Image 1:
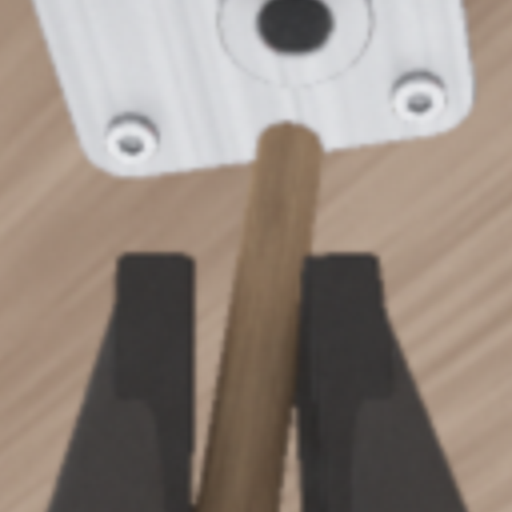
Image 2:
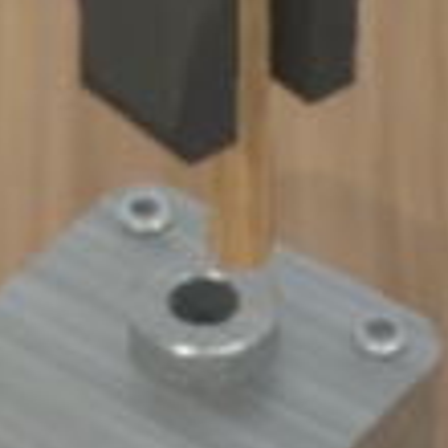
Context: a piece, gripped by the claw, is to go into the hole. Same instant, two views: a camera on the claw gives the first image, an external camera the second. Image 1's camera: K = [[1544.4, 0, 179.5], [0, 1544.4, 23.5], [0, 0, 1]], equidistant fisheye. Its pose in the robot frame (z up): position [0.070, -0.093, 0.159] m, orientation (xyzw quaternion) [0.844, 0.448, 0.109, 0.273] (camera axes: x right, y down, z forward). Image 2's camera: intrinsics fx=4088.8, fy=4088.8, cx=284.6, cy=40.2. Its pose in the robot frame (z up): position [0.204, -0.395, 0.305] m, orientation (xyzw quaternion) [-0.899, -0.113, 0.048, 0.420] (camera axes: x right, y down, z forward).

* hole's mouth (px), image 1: x=295, y=25
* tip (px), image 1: x=289, y=146
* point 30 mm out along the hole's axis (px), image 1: x=294, y=258
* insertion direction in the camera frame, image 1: [0.06, -0.56, 0.83]
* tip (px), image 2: x=240, y=247
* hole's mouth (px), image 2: x=204, y=299
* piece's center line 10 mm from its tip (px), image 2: x=237, y=171
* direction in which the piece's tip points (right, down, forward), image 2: [0.02, 0.70, 0.72]
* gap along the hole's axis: 10.3 mm
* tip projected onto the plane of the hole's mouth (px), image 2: x=240, y=331
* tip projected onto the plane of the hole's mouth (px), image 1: x=290, y=74
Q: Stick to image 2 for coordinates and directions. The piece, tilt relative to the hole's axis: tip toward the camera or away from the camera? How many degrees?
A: away, 6°
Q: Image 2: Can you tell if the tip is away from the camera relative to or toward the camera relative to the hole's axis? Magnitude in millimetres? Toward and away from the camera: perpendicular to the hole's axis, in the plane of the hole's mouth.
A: toward, 4.2 mm
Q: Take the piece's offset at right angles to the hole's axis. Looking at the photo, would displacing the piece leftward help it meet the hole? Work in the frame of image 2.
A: Yes
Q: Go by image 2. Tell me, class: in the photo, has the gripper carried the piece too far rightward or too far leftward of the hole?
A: It has carried it too far rightward.
